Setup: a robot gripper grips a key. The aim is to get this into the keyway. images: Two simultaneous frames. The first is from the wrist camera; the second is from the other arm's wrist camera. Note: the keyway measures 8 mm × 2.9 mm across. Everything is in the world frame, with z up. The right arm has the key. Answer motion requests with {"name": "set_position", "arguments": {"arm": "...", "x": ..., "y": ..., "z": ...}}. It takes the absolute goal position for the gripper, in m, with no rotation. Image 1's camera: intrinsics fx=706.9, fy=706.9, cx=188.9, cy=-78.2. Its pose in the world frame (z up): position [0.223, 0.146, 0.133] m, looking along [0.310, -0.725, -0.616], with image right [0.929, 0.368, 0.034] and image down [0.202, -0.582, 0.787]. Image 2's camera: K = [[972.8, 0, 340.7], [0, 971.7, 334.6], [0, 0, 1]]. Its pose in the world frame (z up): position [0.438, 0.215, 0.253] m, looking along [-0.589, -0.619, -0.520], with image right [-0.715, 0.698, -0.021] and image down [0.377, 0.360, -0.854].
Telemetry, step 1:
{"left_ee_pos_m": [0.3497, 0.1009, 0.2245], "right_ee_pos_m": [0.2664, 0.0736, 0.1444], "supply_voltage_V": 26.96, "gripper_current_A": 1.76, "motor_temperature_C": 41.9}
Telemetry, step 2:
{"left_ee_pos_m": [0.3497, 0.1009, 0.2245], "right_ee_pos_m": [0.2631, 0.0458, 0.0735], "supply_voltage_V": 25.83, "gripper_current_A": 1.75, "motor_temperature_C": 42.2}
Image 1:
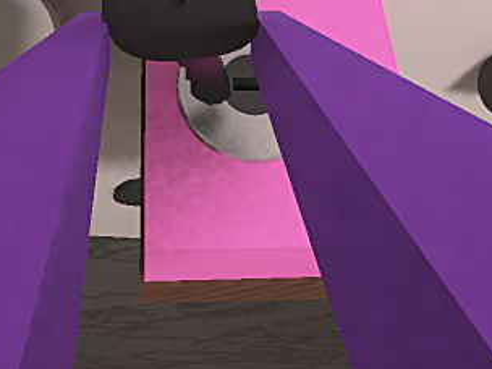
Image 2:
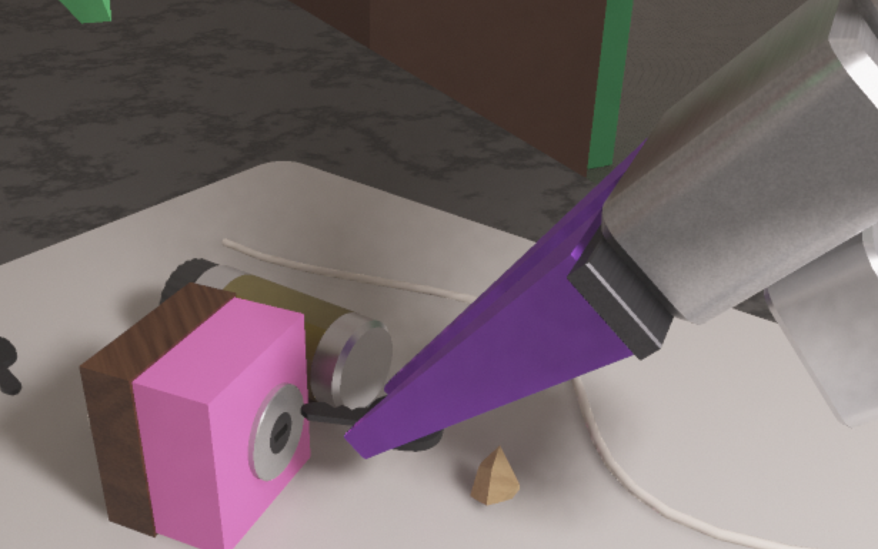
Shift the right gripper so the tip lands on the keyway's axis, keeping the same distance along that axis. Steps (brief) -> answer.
Now at [0.2631, 0.0458, 0.0735]
Move by [0.0078, 0.0027, -0.0045]
x: 0.2631 + 0.0078 = 0.2709
y: 0.0458 + 0.0027 = 0.0485
z: 0.0735 - 0.0045 = 0.0690
=> {"name": "set_position", "arguments": {"arm": "right", "x": 0.2709, "y": 0.0485, "z": 0.0690}}

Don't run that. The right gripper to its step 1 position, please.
{"name": "set_position", "arguments": {"arm": "right", "x": 0.2664, "y": 0.0736, "z": 0.1444}}

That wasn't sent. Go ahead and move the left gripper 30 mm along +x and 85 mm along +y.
{"name": "set_position", "arguments": {"arm": "left", "x": 0.3797, "y": 0.1859, "z": 0.2245}}
